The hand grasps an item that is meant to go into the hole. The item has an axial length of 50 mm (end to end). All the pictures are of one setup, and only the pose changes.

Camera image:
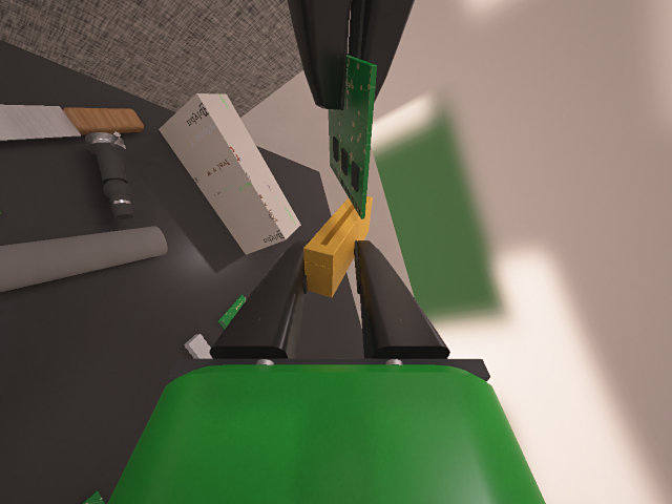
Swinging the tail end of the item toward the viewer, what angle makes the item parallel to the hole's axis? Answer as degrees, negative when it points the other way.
-8
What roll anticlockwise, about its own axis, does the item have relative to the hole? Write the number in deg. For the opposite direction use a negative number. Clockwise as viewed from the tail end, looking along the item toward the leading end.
37
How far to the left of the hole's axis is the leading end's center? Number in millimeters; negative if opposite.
1
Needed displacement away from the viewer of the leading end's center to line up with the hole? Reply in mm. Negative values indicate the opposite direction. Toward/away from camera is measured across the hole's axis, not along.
-3

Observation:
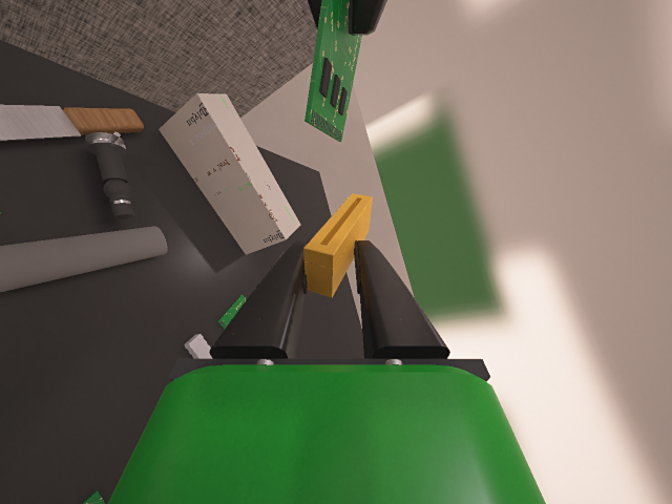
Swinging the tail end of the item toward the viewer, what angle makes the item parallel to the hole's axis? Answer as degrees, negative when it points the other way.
16
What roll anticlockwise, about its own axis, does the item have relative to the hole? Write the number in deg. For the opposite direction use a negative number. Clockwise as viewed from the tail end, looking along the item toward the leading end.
6
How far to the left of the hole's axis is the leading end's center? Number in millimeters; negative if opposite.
9
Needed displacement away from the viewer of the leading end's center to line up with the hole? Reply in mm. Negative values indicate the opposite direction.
-3

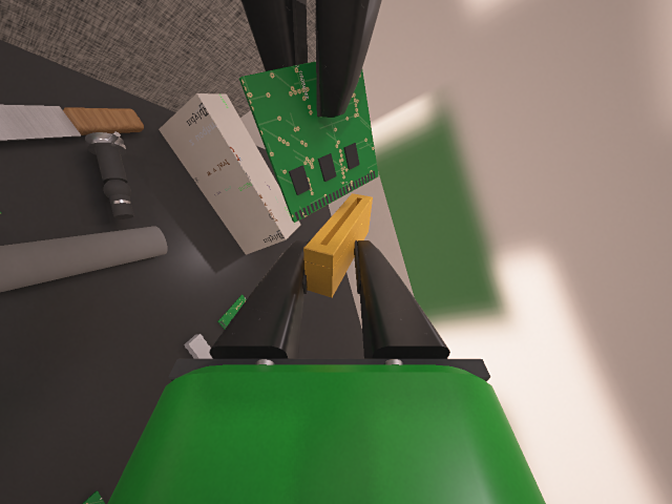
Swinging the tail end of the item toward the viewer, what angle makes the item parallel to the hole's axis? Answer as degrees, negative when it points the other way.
2
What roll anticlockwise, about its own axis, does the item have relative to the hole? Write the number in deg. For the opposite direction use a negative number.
-28
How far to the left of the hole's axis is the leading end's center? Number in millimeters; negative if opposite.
3
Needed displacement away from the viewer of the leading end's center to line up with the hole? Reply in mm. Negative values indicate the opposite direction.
4

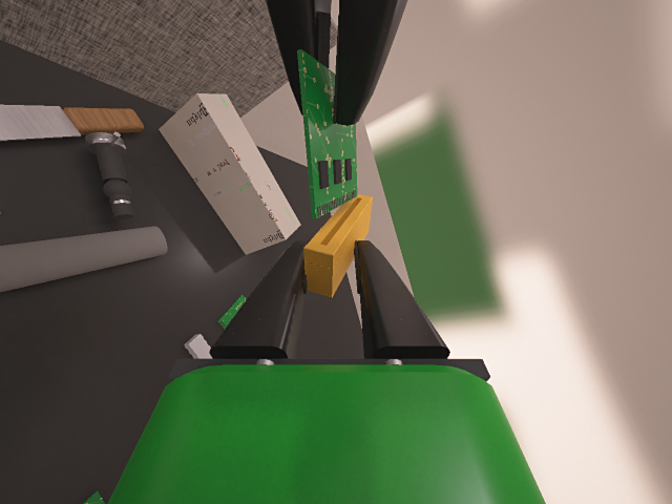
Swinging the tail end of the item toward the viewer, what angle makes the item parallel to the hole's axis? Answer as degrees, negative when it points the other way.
15
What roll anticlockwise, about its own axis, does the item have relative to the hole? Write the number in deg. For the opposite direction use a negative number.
0
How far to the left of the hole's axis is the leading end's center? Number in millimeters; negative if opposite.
3
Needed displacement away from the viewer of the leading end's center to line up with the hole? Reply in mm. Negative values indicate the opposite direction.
7

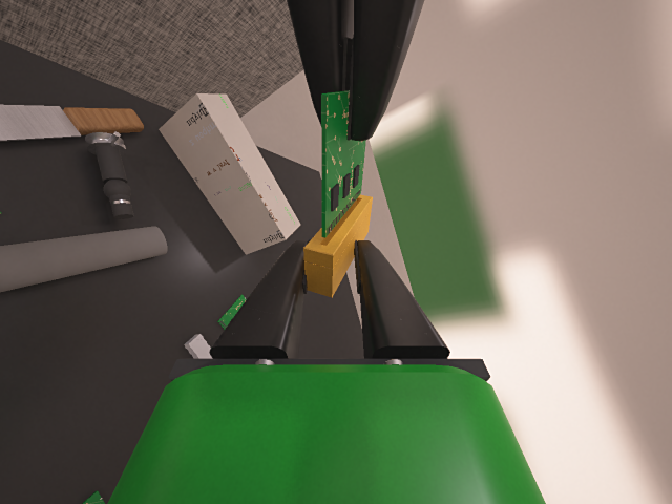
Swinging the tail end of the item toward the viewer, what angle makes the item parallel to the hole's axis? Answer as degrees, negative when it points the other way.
0
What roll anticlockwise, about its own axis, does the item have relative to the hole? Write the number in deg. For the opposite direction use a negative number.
0
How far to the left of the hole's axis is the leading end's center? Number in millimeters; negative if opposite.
0
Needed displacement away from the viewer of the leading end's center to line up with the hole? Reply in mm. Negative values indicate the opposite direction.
0

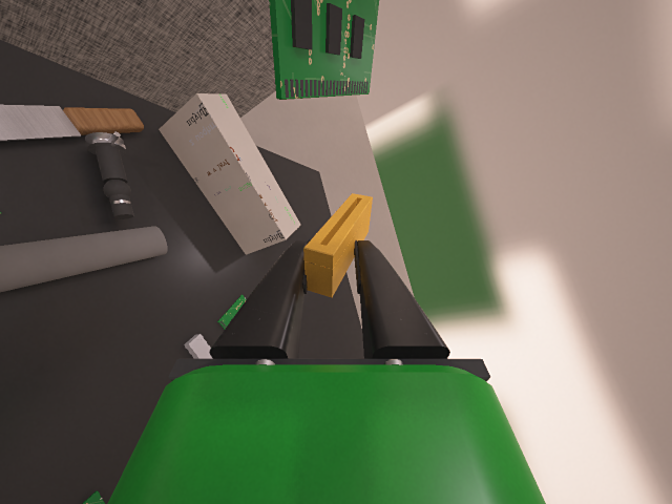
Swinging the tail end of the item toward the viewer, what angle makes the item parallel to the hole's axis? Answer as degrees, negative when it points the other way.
0
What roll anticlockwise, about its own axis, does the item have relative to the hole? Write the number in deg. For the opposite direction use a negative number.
-9
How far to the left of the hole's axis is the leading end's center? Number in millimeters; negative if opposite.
6
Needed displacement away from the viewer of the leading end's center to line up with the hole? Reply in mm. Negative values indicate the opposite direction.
19
